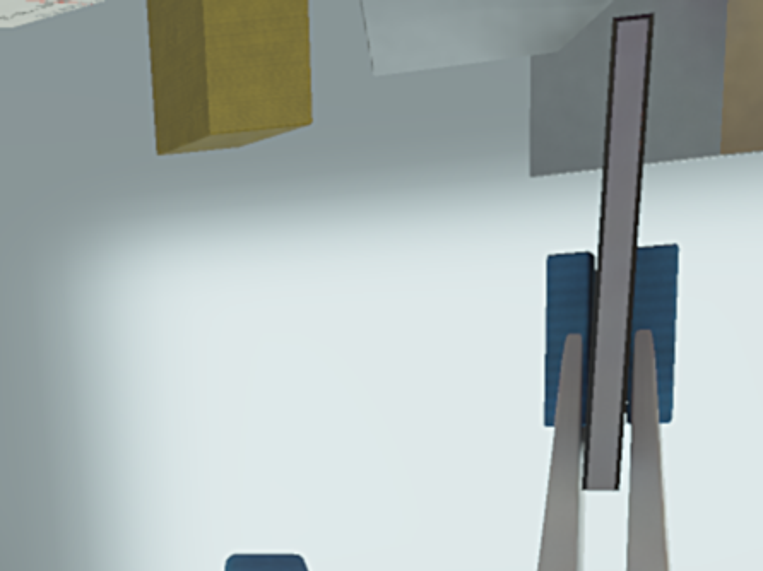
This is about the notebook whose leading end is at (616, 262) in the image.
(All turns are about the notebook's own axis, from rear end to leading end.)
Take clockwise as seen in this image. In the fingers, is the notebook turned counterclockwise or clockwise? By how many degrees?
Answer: Clockwise, 2.2 degrees

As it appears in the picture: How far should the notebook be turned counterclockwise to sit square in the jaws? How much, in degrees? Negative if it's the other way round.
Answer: 2.2

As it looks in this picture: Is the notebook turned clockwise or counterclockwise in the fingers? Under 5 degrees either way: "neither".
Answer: neither
